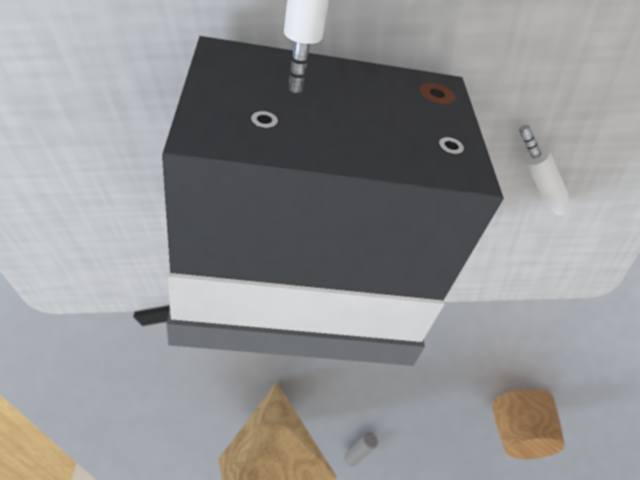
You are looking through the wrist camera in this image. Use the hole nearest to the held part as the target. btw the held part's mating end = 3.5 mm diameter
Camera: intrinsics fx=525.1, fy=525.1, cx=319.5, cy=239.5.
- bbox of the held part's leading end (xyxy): [290, 87, 300, 93]

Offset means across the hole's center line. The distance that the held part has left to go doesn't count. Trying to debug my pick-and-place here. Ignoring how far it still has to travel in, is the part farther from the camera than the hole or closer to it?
Farther

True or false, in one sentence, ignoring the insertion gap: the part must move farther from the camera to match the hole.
False, it must not move farther from the camera.
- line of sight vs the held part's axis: 60 deg

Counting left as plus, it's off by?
-6.4 mm

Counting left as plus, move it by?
6.4 mm
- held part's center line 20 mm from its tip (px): (307, 6)
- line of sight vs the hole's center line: 54 deg
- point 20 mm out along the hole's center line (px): (272, 41)
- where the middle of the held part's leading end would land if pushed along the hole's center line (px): (291, 113)
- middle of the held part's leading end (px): (295, 90)
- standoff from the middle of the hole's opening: 6.6 mm

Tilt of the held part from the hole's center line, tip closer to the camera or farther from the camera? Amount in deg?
closer, 2 deg

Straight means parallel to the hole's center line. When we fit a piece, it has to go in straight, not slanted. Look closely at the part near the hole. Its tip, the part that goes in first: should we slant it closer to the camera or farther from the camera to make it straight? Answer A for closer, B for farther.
B

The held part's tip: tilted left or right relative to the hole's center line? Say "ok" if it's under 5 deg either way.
ok
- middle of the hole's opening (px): (264, 119)
